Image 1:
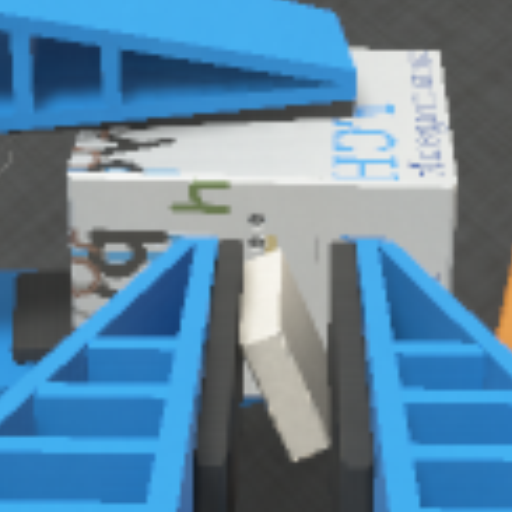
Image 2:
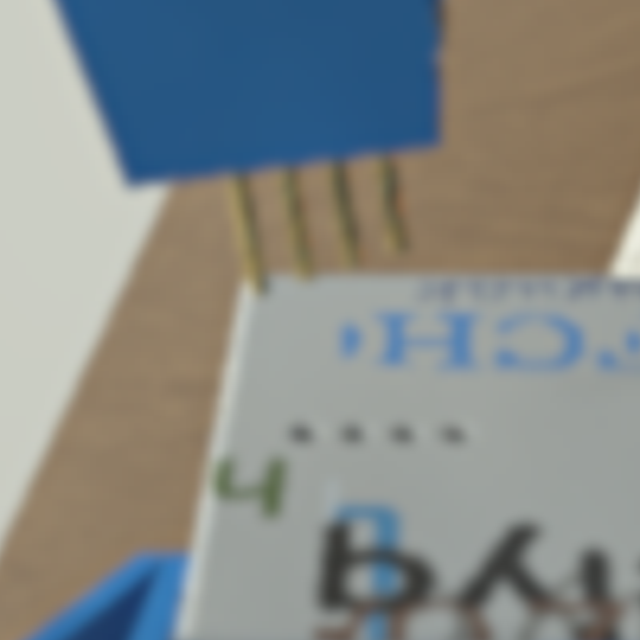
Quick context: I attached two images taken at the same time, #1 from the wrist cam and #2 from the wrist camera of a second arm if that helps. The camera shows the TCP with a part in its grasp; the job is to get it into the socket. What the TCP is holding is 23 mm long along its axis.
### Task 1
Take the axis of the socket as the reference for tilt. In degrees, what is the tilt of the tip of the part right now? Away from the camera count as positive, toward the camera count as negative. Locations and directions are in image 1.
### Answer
+8°
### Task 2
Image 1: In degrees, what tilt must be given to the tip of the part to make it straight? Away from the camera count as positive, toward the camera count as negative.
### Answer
-8°
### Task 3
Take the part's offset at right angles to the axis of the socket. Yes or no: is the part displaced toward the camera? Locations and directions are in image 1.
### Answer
Yes
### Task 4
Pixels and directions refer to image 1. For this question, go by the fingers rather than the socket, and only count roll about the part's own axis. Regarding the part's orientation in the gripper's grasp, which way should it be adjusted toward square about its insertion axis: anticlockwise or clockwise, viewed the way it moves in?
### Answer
Clockwise
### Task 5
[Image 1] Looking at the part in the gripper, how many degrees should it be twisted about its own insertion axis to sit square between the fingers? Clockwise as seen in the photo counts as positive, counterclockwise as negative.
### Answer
23°
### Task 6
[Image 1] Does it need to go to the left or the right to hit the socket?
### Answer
left
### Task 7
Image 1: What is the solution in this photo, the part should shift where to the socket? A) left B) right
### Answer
A
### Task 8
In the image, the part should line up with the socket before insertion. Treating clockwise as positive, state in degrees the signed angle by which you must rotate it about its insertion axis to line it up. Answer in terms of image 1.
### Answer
+23°
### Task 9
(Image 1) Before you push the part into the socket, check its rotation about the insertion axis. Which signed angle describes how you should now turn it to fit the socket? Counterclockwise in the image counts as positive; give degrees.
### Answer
-23°
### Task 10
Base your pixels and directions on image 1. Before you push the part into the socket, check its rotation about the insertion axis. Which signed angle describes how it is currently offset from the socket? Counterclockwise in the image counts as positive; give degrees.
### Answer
+23°
